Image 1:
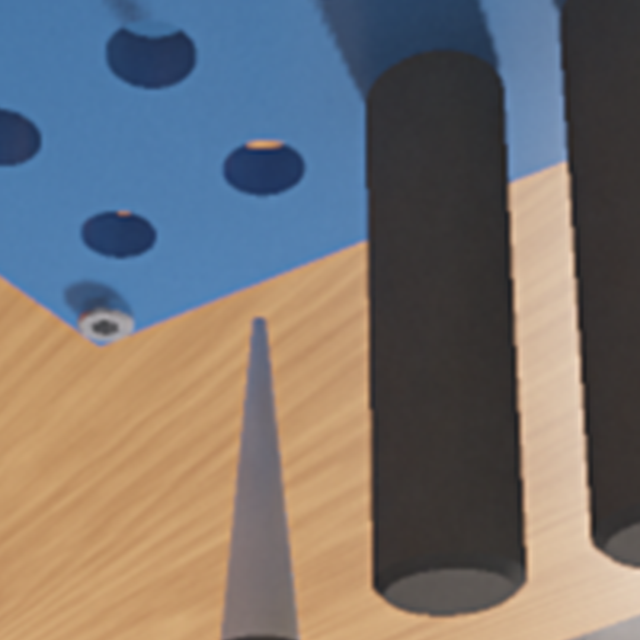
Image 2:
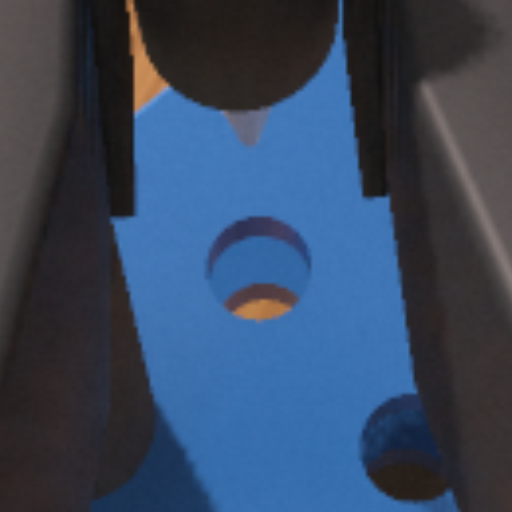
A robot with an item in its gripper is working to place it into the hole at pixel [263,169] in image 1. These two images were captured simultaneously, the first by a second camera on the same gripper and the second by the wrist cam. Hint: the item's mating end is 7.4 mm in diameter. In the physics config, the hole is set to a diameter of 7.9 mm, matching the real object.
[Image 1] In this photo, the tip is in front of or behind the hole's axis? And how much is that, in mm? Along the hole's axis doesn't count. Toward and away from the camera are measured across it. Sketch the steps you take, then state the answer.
Image 1: tip at [259, 321], hole at [263, 169]
Image 2: tip at [249, 136], hole at [259, 267]
Let g be the gap along the axis, d the offset away from image 1's camera, and s the offset to the right in image 1
s ≈ -0.3 mm
In image 1 it looks 13.7 mm out along the axis: 0.79 g + 0.62 d = 13.7
In image 2 it looks 9.3 mm out along the axis: 0.25 g + 0.97 d - 0.05 s = 9.3
Solving: g = 12.3 mm, d = 6.4 mm
=> 6.4 mm behind
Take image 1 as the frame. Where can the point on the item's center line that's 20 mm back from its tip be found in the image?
[259, 500]
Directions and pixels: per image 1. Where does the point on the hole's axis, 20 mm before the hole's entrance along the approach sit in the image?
[262, 355]
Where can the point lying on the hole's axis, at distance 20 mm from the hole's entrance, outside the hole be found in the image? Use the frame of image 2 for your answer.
[253, 192]
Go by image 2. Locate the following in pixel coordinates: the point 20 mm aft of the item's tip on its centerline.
[244, 75]
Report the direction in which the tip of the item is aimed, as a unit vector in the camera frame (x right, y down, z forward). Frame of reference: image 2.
[-0.03, 0.35, 0.94]
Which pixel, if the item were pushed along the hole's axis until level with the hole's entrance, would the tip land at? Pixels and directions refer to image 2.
[253, 185]
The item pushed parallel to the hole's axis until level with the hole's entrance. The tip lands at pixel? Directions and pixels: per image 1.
[260, 212]
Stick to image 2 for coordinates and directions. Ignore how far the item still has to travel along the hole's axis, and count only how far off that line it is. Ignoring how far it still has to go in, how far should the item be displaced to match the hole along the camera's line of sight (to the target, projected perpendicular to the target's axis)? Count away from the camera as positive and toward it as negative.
-6.4 mm
